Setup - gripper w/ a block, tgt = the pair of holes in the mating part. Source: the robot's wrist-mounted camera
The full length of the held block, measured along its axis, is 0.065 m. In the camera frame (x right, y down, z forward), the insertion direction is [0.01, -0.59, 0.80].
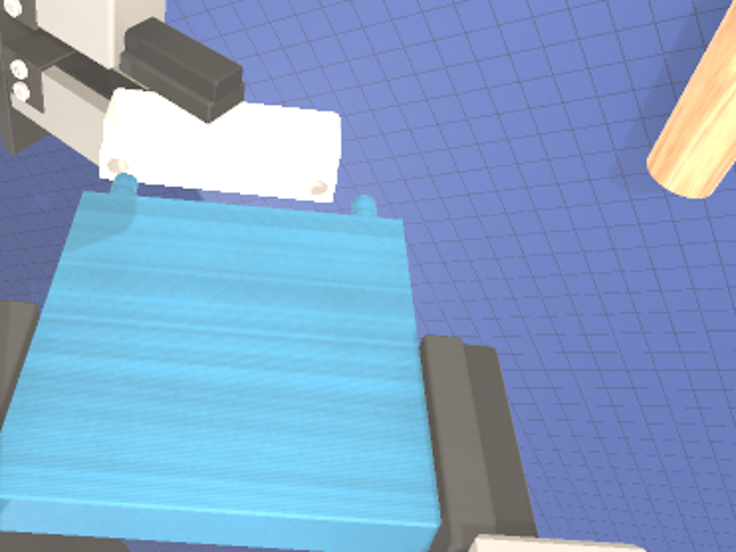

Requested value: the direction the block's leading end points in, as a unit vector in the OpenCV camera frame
[0.01, -0.59, 0.80]
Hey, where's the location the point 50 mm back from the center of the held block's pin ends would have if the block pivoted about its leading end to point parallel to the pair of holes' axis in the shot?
(222, 425)
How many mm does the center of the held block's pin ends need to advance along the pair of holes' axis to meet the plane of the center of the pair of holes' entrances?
23 mm
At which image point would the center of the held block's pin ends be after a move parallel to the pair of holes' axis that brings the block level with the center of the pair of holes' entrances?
(253, 119)
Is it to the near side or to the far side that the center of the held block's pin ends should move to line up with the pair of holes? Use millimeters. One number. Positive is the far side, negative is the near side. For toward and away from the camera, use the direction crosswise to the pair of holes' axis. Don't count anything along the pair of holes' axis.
+19
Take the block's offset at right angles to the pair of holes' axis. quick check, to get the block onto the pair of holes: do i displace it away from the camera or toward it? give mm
away from the camera, 19 mm
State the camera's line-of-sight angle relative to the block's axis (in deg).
44.2°
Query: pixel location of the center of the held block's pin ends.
(246, 190)
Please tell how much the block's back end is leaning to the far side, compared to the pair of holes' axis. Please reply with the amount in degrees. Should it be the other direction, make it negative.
0.0
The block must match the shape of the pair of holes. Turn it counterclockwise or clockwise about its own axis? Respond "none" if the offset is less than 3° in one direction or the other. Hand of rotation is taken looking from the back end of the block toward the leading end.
none
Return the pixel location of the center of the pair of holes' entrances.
(218, 177)
